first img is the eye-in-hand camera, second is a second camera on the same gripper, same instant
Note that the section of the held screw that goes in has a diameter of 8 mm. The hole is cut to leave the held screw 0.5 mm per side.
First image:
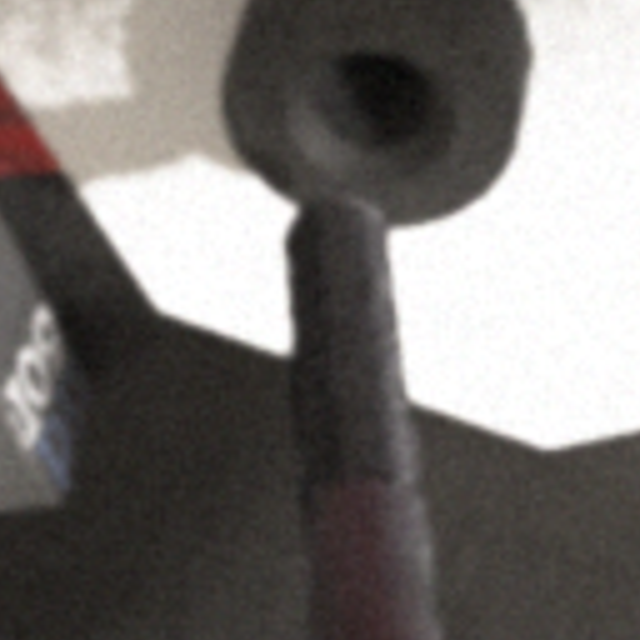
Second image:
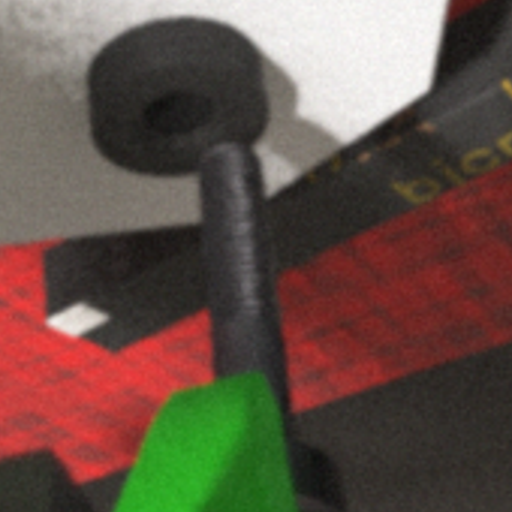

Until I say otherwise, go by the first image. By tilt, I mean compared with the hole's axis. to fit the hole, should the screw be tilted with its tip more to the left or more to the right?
right
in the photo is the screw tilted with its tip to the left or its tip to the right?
left
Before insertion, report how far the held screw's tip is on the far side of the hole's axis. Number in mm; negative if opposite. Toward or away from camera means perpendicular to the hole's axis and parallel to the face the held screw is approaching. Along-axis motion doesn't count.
5
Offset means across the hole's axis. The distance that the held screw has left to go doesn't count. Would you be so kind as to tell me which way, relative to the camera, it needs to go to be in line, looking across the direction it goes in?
Toward the camera
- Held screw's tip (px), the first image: [335, 235]
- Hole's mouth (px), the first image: [368, 115]
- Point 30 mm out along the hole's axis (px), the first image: [294, 409]
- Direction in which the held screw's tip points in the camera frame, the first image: [0.00, -0.74, 0.67]
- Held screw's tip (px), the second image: [230, 167]
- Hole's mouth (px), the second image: [180, 124]
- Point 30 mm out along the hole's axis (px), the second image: [209, 342]
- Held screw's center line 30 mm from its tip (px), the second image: [249, 363]
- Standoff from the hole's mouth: 7 mm
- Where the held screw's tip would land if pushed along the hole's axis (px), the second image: [222, 117]
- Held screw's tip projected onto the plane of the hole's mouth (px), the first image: [351, 169]
